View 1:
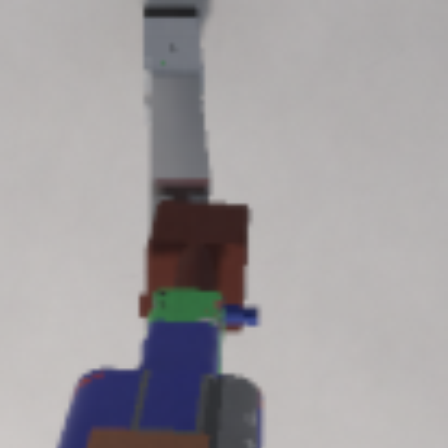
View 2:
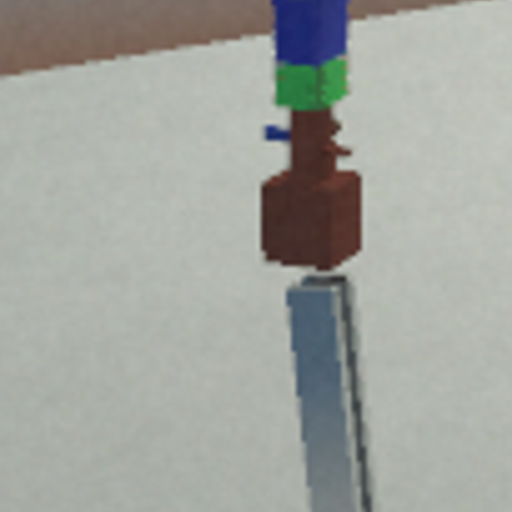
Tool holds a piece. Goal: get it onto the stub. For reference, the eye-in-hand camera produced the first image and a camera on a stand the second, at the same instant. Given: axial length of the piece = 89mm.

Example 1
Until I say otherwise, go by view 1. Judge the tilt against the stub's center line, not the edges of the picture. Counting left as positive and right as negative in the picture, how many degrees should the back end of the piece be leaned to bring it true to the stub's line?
-6°

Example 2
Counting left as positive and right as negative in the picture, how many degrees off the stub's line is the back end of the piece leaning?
6°

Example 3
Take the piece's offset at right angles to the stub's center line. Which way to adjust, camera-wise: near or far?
Near.

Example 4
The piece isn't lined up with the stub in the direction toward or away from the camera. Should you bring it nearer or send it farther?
Nearer

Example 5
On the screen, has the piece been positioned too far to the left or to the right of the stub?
It has been positioned too far to the right.

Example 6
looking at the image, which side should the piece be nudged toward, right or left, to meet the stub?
left

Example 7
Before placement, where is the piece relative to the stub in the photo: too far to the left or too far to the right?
It's too far to the right.
